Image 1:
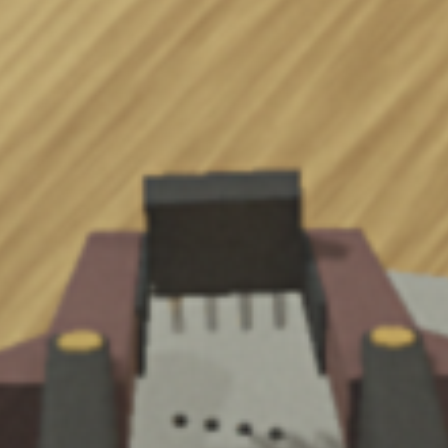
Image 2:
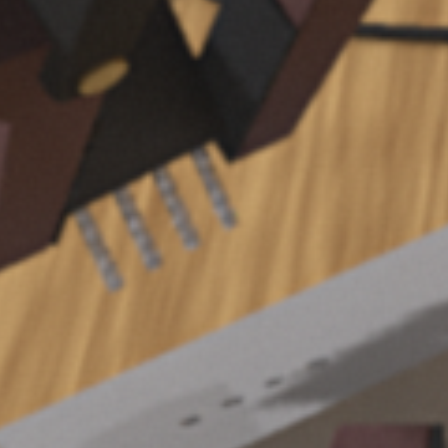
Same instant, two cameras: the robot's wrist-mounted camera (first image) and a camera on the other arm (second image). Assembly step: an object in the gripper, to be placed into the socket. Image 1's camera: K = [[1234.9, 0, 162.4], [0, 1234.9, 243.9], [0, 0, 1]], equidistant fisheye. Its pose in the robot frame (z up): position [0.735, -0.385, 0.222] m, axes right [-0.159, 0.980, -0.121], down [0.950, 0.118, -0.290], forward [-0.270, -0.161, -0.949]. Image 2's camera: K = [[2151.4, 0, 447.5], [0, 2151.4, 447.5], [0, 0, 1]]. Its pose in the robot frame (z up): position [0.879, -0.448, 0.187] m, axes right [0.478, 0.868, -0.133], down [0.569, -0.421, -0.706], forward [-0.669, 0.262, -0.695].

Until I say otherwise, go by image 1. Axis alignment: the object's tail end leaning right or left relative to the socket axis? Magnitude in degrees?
Left, 2°

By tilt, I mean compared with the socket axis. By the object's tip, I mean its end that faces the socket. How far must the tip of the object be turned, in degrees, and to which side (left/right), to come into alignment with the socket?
2 degrees, left

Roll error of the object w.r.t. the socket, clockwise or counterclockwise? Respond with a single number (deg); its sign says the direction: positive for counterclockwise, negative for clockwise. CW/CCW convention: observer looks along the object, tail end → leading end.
11

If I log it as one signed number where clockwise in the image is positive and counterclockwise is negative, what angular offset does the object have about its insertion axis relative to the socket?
-11°

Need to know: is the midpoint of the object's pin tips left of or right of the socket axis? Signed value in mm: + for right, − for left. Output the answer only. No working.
-0.2

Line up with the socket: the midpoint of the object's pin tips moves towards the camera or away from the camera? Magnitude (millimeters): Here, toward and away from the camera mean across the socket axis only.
Towards, 6.9 mm

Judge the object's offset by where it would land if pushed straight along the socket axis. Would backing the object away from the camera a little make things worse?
Yes
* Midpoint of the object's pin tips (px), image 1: (229, 327)
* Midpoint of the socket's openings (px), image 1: (228, 426)
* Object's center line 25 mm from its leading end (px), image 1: (223, 203)
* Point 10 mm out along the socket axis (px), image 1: (229, 386)
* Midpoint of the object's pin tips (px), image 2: (175, 257)
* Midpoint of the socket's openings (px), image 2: (256, 390)
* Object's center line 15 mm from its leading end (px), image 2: (116, 130)
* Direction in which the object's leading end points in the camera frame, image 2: [0.38, 0.88, 0.30]
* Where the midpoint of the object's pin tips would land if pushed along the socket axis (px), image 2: (229, 386)
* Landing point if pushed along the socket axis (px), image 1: (228, 392)

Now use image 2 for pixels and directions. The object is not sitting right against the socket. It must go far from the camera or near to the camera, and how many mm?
Near to the camera, by 6.4 mm.

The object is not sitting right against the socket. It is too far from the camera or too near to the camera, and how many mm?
Too far from the camera, by 6.4 mm.
